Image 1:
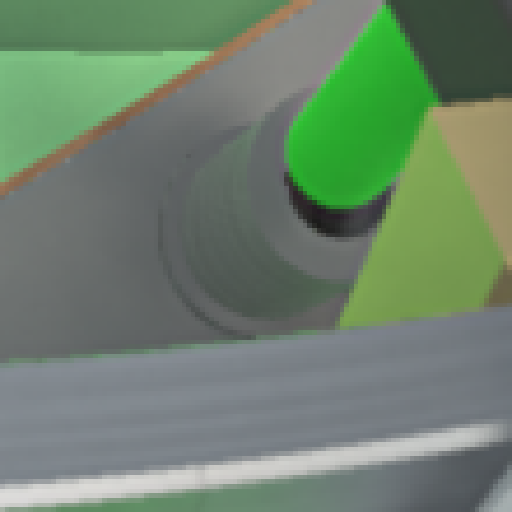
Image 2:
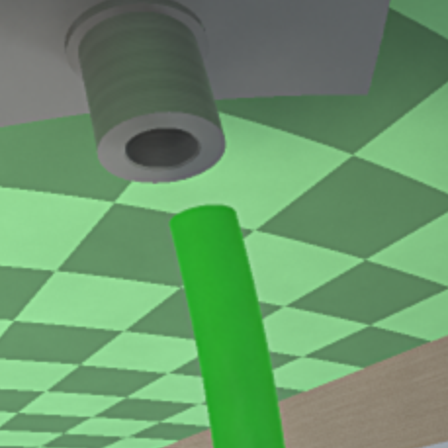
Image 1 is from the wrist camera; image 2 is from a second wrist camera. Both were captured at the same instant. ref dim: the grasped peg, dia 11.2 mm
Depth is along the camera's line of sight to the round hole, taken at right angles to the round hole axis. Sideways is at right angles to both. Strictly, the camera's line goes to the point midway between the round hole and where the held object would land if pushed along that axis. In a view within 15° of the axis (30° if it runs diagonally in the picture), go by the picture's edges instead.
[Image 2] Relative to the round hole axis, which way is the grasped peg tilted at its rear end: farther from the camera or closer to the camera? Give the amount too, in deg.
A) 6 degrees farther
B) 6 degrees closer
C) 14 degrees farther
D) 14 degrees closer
A

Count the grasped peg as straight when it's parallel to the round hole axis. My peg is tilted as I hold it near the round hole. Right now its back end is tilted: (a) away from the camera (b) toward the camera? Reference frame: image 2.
a
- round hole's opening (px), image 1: [341, 181]
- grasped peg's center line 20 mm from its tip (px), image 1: [404, 79]

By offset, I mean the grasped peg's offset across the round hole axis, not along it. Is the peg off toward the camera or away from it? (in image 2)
away
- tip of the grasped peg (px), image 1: [341, 152]

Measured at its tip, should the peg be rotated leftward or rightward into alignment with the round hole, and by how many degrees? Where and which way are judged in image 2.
Rightward, 4°

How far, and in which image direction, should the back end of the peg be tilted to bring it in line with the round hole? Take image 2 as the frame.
4° to the left
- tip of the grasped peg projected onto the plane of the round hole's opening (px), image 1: [295, 182]
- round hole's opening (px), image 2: [162, 150]
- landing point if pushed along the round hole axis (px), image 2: [189, 156]
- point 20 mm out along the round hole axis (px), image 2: [182, 259]
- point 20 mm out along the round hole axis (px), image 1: [425, 126]
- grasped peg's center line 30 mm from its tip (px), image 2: [242, 405]
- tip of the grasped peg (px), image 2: [202, 218]
